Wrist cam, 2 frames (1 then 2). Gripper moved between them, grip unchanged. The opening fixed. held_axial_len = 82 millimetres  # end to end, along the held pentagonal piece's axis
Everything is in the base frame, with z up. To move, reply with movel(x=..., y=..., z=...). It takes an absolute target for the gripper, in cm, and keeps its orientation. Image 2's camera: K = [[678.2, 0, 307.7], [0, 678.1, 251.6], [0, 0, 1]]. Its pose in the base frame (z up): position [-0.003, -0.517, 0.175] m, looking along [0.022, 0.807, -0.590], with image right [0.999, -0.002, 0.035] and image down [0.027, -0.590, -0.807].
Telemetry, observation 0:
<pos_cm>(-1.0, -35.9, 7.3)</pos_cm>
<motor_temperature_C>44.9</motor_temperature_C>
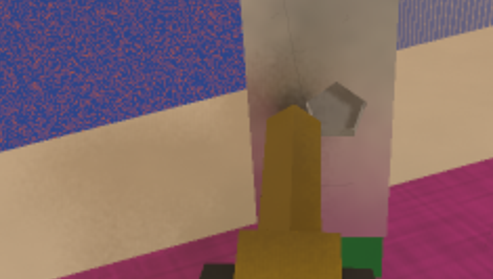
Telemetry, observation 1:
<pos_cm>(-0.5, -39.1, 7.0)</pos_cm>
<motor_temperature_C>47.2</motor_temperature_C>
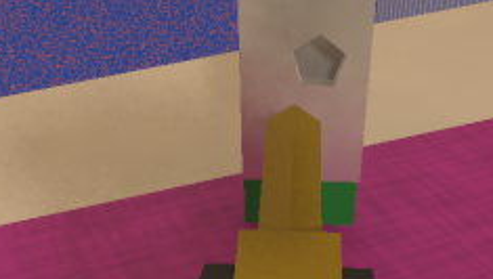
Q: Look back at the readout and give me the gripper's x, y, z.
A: (-0.5, -39.1, 7.0)
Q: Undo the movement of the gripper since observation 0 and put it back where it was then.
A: movel(x=-1.0, y=-35.9, z=7.3)
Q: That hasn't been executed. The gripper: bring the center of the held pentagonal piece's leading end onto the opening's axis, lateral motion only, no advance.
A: movel(x=0.3, y=-39.1, z=7.7)
